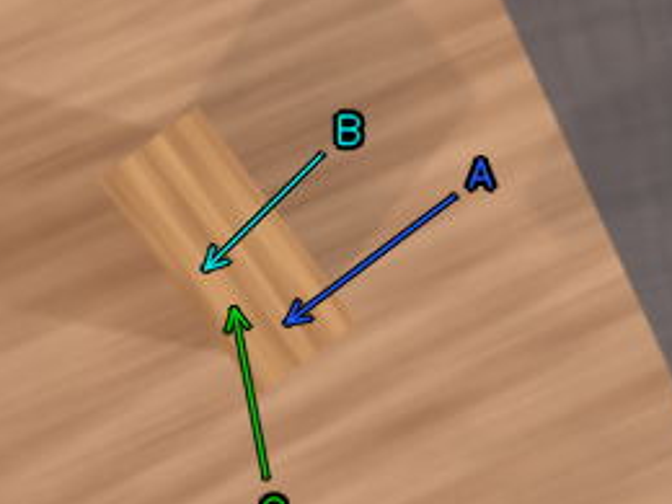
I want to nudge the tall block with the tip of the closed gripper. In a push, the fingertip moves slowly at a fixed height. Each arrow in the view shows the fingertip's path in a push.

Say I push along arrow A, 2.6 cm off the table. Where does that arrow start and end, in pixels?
From [454, 196] to [287, 322]

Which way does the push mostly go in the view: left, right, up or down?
left

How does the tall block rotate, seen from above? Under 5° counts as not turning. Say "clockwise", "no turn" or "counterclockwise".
clockwise
